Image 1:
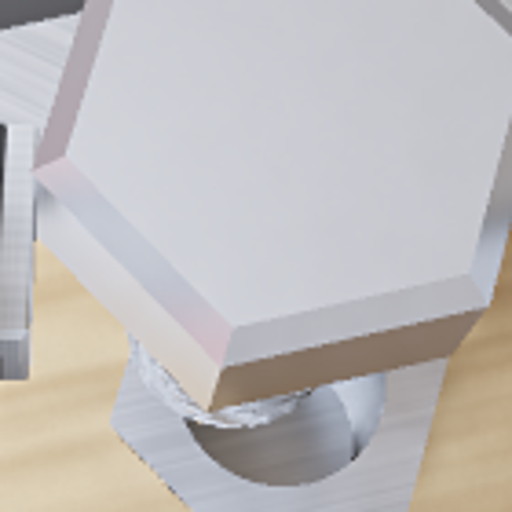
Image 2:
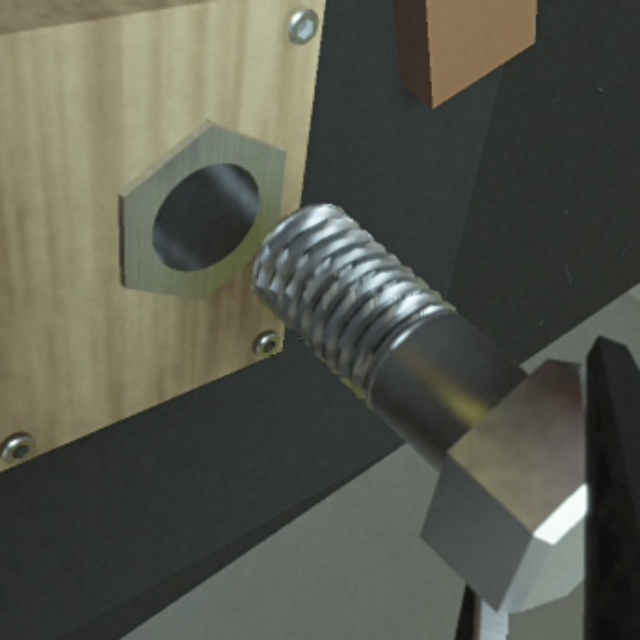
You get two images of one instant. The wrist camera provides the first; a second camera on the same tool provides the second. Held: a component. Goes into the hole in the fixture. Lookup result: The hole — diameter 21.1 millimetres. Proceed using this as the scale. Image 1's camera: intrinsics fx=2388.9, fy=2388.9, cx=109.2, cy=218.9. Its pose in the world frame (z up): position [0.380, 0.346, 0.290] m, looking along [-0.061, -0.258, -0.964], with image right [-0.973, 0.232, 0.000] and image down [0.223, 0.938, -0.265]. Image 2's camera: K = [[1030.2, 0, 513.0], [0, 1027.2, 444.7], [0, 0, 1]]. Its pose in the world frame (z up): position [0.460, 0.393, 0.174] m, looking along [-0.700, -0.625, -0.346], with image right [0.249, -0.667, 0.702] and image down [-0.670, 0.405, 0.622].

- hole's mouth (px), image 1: (281, 382)
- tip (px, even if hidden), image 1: (230, 326)
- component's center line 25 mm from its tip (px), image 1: (250, 259)
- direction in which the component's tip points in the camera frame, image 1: [-0.02, 0.26, 0.97]
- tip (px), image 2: (298, 253)
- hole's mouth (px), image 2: (207, 218)
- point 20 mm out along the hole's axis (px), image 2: (282, 286)
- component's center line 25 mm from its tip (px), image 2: (401, 348)
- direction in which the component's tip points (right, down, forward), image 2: [-0.69, -0.64, 0.34]
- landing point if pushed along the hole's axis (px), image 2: (222, 186)
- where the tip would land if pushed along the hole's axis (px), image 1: (220, 369)
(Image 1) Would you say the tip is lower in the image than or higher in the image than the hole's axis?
higher
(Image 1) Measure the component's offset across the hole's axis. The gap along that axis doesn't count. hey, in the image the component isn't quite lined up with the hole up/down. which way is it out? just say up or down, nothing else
up
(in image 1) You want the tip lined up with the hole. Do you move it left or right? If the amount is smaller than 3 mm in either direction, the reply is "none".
right
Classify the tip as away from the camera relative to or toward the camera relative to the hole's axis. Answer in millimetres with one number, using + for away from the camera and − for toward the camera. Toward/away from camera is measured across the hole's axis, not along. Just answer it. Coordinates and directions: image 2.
-2.5
